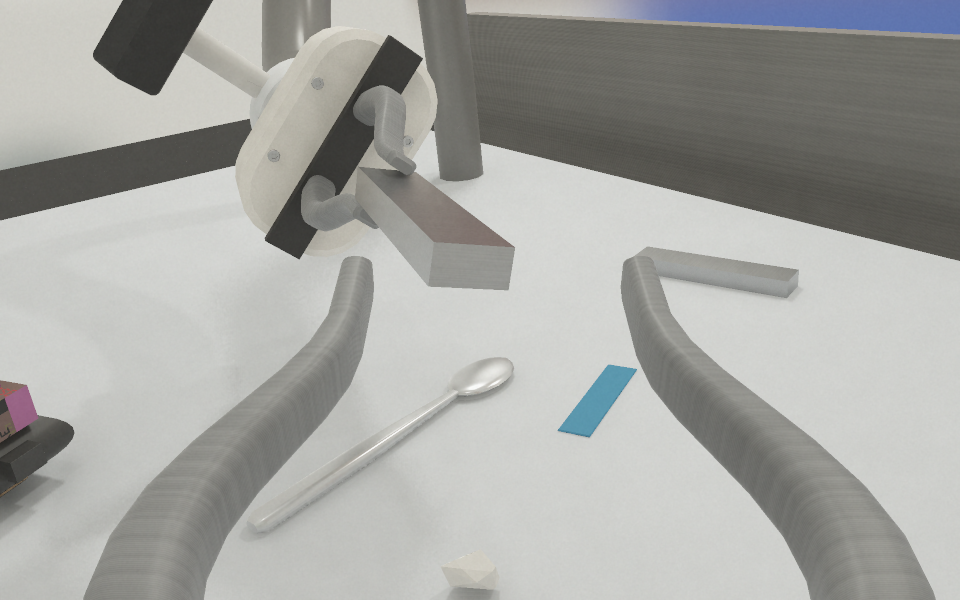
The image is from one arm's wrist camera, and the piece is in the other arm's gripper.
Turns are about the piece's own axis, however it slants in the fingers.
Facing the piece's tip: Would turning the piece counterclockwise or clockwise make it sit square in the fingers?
clockwise
